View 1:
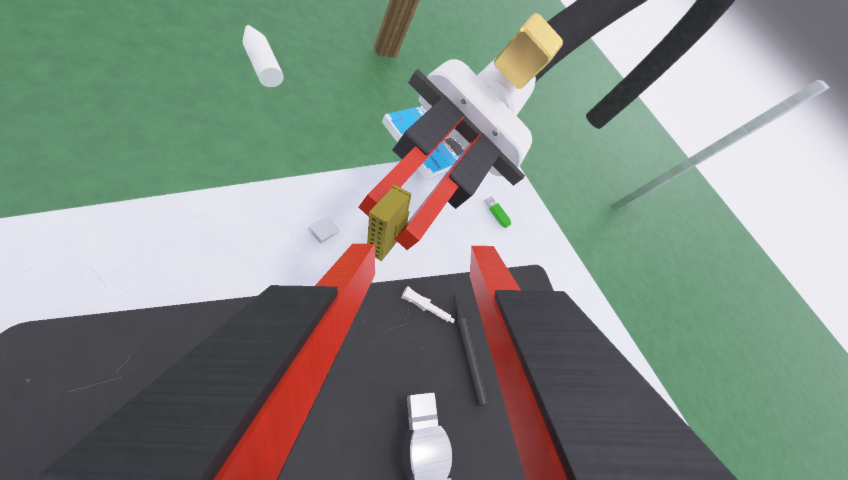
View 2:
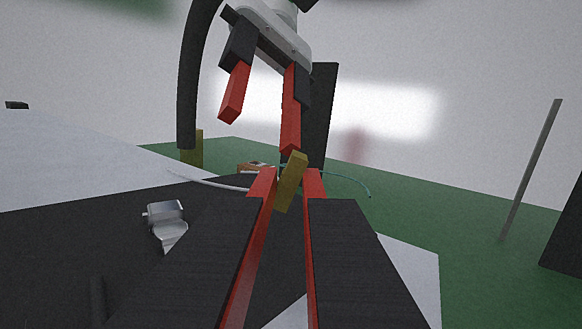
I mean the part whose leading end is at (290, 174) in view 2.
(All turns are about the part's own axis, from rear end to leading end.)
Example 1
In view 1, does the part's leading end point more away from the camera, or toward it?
toward
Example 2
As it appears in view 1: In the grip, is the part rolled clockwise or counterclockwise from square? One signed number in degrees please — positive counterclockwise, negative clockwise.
22
